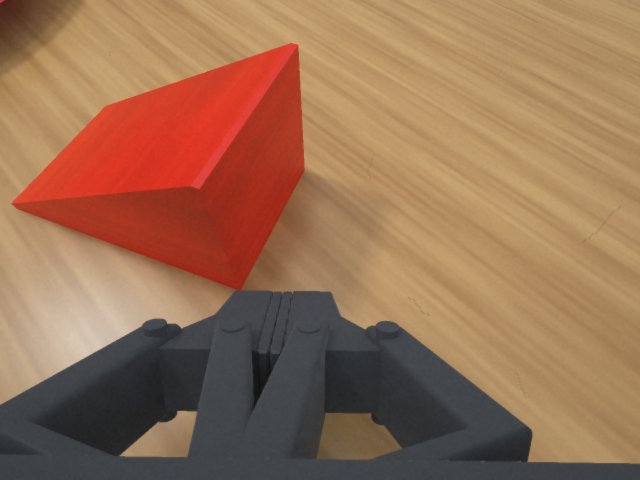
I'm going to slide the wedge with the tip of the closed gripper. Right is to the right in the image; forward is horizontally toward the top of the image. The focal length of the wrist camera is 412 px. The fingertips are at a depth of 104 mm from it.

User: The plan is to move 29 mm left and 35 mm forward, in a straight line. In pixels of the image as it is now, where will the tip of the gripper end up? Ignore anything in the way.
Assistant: [192, 205]

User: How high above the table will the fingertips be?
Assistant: 12 mm

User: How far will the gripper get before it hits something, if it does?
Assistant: About 10 mm
